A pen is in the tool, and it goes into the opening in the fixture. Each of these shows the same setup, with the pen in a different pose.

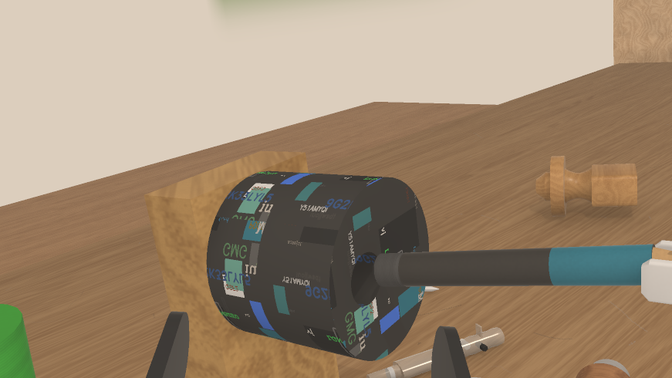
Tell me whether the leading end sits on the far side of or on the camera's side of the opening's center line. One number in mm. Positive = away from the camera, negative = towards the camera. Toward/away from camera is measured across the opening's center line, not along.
-2.1
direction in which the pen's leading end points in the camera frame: [-0.84, 0.06, 0.54]

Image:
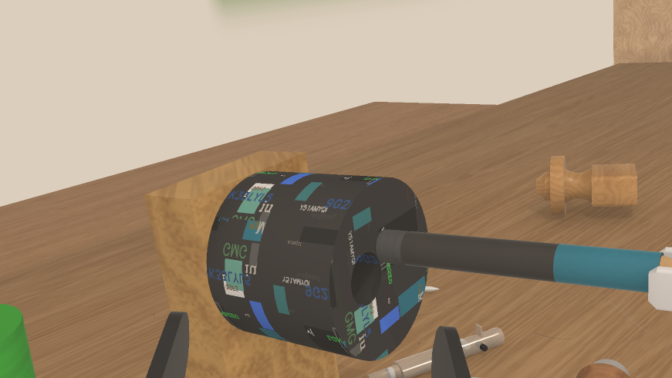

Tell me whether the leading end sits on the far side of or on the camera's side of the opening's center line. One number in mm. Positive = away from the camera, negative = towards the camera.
-4.9
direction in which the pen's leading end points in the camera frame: [-0.84, -0.06, 0.54]

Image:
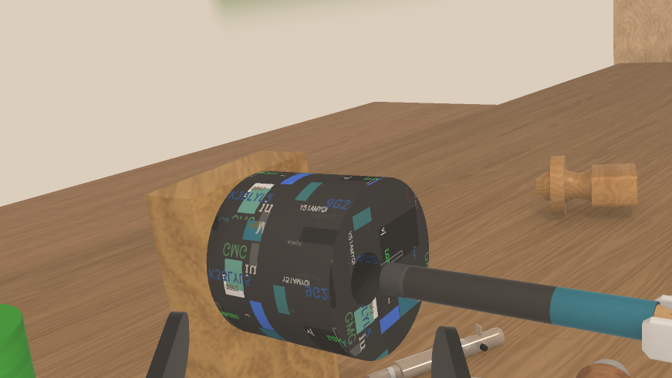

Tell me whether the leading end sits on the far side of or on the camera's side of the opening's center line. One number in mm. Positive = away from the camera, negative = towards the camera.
+1.0
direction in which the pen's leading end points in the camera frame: [-0.81, -0.08, 0.58]

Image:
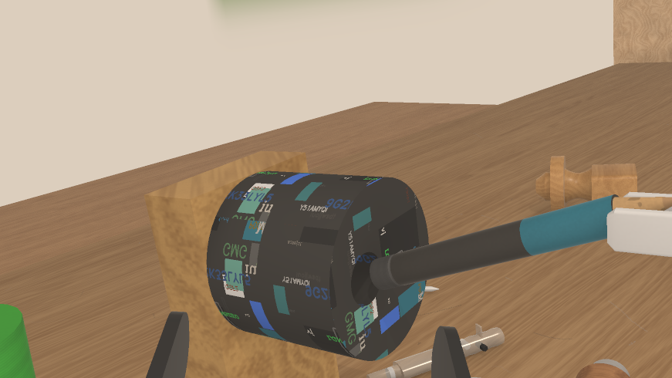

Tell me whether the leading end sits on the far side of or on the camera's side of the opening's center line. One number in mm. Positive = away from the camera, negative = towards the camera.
+4.0
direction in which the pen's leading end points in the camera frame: [-0.73, 0.25, 0.64]
